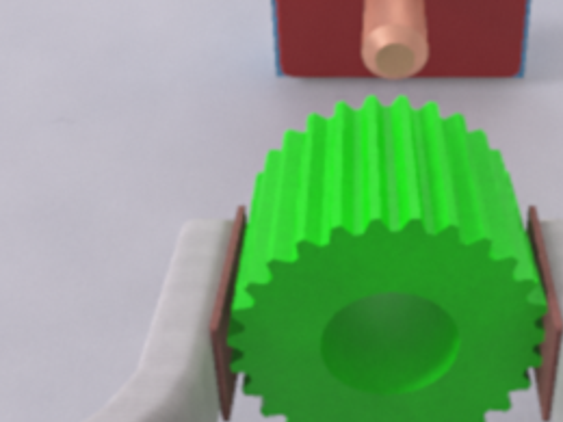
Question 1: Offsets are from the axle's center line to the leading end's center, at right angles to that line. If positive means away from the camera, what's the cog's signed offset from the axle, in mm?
+0.7 mm
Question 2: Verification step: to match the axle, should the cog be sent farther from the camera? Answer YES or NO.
NO
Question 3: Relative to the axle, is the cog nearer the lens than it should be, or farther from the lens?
Farther
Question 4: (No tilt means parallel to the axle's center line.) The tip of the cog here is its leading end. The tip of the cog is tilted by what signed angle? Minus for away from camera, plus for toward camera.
-3.2°
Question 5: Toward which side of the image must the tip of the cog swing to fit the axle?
Right
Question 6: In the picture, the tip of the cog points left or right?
left
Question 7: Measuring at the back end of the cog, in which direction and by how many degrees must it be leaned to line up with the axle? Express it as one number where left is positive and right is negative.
+2.4°
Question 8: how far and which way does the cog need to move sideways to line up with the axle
1.6 mm right
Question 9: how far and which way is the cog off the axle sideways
1.6 mm left
